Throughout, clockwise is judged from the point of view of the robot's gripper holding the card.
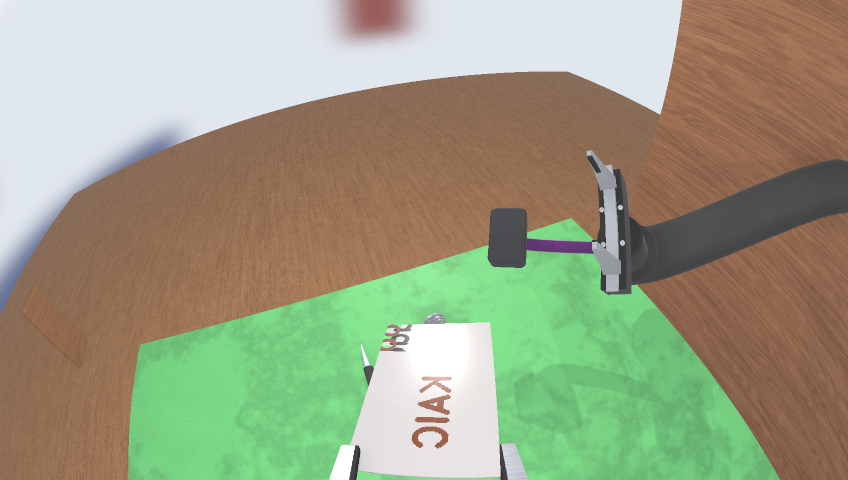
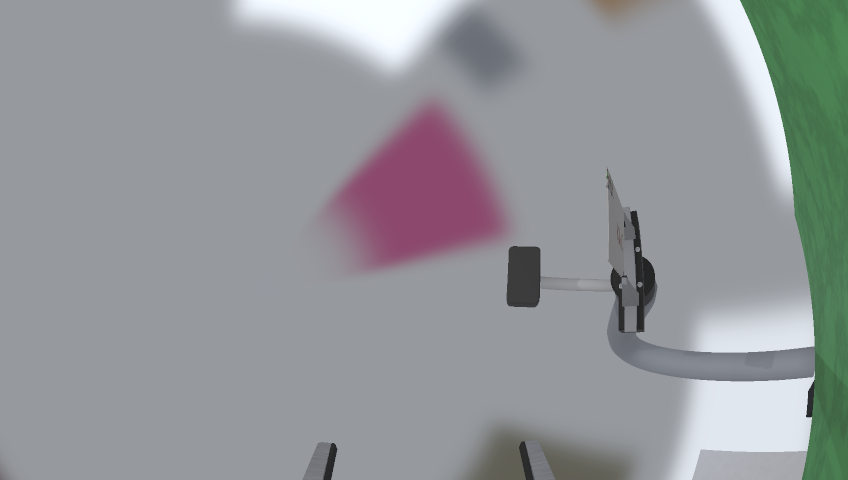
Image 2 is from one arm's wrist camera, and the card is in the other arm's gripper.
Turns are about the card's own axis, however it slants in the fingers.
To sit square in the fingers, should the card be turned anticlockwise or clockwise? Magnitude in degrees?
5° clockwise
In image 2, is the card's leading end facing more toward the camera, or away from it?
Toward
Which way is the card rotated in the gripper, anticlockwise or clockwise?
Anticlockwise
